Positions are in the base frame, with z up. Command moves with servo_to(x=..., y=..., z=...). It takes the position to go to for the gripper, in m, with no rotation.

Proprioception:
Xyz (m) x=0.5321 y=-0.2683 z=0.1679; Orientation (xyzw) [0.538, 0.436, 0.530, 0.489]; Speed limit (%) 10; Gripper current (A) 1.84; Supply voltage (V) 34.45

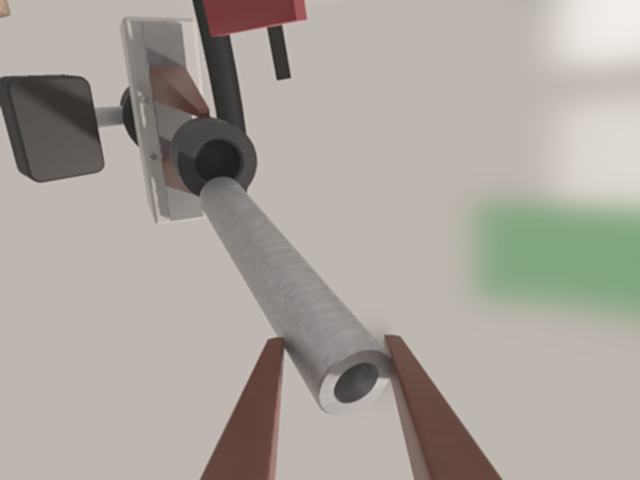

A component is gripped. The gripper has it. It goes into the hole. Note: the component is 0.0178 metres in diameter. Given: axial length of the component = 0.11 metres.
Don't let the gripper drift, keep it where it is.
servo_to(x=0.5321, y=-0.2683, z=0.1679)
